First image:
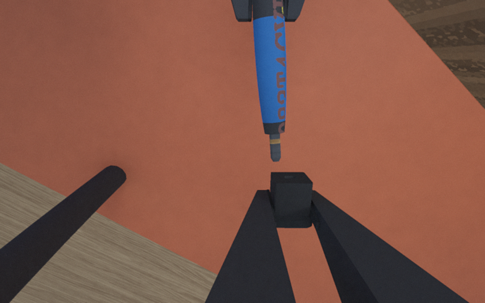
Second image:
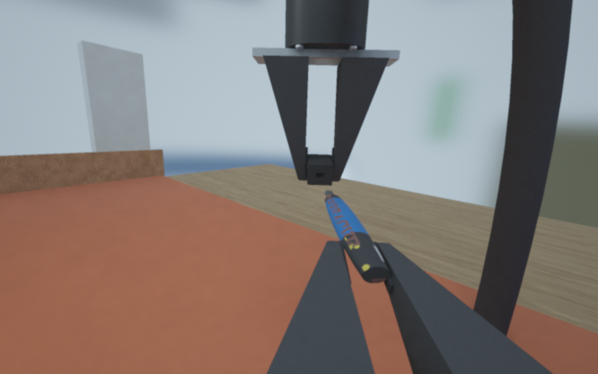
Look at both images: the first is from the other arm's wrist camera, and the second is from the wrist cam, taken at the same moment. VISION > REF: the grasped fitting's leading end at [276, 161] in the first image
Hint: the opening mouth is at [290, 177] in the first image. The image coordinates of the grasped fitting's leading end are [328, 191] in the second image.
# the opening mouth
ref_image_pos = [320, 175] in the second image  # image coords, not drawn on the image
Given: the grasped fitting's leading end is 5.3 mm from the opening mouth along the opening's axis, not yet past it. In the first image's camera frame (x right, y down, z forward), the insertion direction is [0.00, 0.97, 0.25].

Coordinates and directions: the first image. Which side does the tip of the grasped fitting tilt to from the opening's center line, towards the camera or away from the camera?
Away

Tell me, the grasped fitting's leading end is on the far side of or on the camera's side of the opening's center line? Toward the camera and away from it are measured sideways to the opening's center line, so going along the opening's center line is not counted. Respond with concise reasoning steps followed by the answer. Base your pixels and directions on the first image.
The first image: tip at [276, 161], opening at [290, 177]
The second image: tip at [328, 191], opening at [320, 175]
Let g be the gap along the axis, d the offset away from the first image's camera, and s the offset to the right in the first image
s ≈ -7.9 mm
In the first image it looks 7.9 mm out along the axis: 0.93 g + 0.36 d + 0.01 s = 7.9
In the second image it looks 12.1 mm out along the axis: 0.36 g + 0.86 d - 0.36 s = 12.1
Solving: g = 5.3 mm, d = 8.6 mm
Final answer: Far side

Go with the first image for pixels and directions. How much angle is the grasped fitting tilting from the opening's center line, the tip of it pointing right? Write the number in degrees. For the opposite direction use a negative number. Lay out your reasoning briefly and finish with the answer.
Tip at [276, 161]
50 mm back along its center line: [270, 61]
If it were straight, that would be at [280, 62]
The difference has a component of 9.3 px left
At about 2.14 px/mm, that's 9.3 / 2.14 = 4.3 mm
Its back end leans asin(4.3 / 50) = 5° that way, so its tip points right
Final answer: 5
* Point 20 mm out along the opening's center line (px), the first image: [293, 138]
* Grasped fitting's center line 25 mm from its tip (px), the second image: [335, 205]
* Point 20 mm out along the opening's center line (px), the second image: [321, 186]
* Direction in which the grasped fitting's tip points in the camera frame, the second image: [-0.07, -0.31, 0.95]
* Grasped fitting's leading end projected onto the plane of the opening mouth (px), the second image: [327, 188]
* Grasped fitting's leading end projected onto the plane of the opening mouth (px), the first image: [275, 170]

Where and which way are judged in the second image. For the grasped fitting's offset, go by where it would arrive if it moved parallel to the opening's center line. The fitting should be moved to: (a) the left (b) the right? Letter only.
a

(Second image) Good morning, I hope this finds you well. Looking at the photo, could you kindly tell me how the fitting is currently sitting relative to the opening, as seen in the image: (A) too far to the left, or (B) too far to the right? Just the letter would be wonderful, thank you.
B
